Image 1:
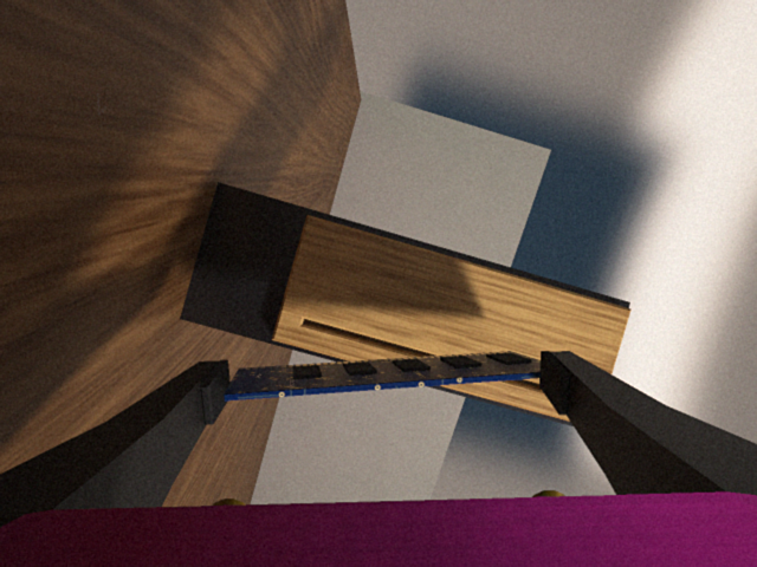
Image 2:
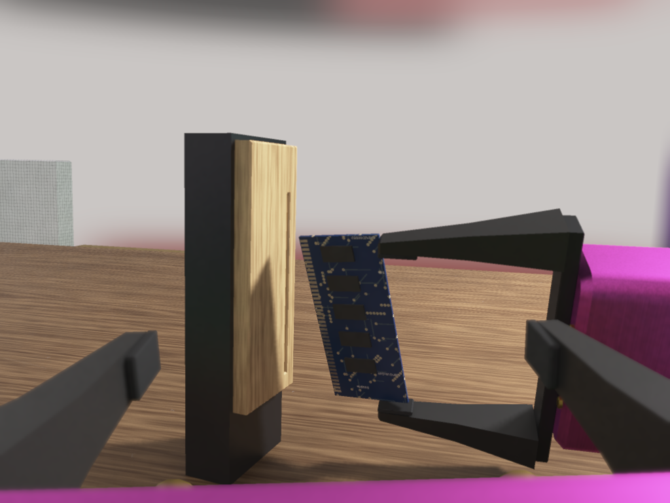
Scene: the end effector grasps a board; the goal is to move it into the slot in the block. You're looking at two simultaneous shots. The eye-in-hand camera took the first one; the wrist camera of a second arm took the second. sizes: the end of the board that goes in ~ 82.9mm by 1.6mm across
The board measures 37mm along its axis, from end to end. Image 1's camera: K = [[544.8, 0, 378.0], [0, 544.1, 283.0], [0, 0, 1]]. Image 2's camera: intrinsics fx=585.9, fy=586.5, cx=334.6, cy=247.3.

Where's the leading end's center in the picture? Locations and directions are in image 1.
[380, 361]
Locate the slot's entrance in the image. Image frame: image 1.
[425, 355]
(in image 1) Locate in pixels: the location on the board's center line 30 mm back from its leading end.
[400, 379]
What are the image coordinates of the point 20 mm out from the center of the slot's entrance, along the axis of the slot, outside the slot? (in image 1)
[435, 367]
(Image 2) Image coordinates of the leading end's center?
[318, 319]
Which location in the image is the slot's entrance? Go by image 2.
[287, 284]
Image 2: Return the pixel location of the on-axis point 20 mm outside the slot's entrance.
[327, 289]
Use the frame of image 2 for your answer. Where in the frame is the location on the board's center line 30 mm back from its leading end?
[379, 322]
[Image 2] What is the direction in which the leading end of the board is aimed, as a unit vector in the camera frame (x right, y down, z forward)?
[-0.90, 0.01, 0.44]
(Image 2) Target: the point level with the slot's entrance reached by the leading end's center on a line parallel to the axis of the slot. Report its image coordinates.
[290, 316]
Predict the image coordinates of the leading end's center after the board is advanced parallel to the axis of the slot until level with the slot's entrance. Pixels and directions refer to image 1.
[377, 353]
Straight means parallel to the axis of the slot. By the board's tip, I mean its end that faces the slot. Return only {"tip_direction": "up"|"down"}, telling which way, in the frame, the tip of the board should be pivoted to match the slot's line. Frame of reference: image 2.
{"tip_direction": "up"}
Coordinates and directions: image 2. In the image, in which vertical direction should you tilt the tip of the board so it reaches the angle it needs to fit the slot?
Up
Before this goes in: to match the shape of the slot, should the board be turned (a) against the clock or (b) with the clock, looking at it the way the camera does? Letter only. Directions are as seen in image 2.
b
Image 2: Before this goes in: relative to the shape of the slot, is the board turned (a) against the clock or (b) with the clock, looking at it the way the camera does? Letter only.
a
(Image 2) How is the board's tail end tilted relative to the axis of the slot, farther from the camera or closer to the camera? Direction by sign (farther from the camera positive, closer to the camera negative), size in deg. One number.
-4.9
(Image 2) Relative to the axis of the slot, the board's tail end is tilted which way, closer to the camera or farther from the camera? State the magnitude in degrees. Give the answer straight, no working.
Closer, 4.9°
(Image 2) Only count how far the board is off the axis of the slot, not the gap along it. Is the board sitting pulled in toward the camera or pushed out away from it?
Pushed out away from the camera, 7.1 mm.
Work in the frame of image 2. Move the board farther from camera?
No
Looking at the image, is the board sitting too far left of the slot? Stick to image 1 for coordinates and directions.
Yes
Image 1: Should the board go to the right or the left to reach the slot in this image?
The right
